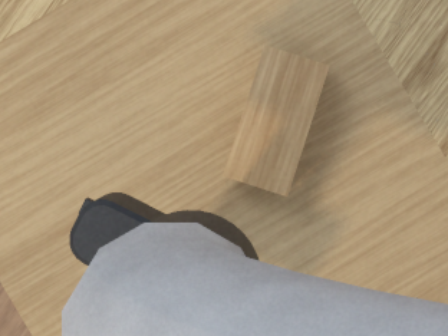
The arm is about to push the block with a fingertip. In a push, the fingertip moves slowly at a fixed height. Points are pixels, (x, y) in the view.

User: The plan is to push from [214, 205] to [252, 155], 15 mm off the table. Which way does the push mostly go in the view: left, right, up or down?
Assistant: up

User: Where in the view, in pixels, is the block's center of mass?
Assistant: [276, 120]

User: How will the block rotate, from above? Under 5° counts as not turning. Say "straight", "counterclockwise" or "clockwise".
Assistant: straight
